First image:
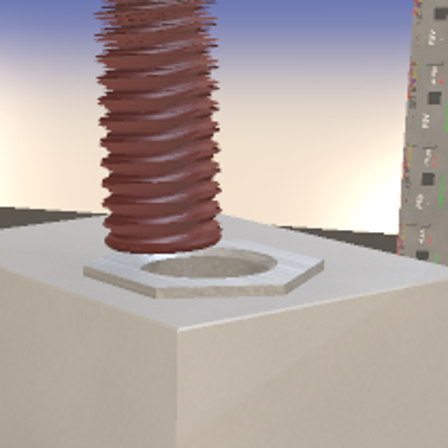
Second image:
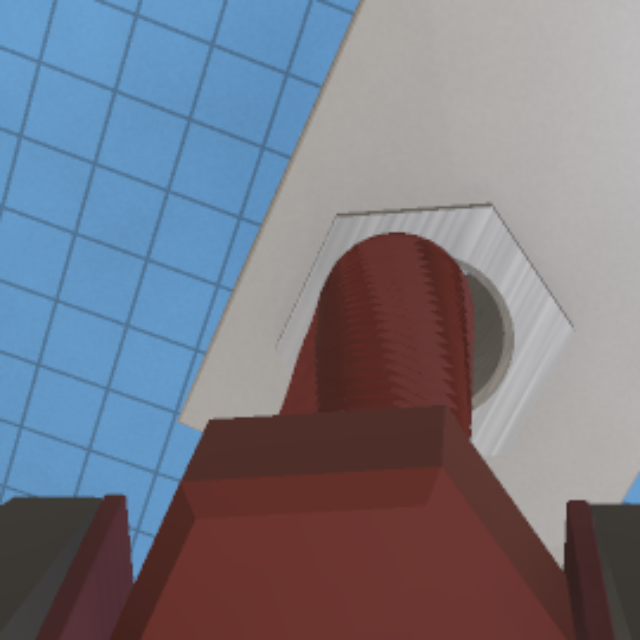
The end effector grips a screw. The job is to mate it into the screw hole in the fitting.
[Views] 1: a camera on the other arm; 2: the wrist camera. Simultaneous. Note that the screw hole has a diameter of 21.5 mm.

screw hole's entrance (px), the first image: [204, 262]
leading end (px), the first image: [163, 242]
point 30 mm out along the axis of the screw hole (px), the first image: [208, 72]
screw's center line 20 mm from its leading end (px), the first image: [158, 117]
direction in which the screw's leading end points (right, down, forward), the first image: [0.05, 0.92, 0.38]
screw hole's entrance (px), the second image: [424, 340]
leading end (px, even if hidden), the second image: [397, 304]
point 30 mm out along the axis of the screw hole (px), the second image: [420, 425]
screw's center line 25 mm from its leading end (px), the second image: [387, 364]
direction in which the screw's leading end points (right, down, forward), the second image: [0.02, -0.41, 0.91]
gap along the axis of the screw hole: 0.32 cm
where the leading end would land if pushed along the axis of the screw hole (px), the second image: [398, 296]
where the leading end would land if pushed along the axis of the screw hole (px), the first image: [162, 262]

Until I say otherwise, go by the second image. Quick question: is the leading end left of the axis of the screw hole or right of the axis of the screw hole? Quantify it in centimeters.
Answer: 0.38 cm left

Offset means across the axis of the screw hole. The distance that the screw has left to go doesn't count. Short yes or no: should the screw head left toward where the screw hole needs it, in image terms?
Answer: No

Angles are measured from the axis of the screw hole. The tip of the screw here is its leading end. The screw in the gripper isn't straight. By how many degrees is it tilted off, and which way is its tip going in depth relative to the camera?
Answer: 2.0°, tip away from the camera

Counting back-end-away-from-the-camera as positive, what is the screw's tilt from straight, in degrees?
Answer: -2.0 degrees

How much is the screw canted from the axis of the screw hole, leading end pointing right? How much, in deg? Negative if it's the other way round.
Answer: 1.1

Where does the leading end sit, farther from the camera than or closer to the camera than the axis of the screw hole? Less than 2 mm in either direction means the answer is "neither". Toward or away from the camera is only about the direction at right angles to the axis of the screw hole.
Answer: closer

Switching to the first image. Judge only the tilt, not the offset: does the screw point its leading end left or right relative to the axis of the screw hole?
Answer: right

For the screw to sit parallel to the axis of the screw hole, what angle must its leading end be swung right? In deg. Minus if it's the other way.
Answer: -2.3

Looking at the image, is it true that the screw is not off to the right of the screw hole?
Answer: Yes

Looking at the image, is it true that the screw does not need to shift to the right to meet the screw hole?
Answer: No
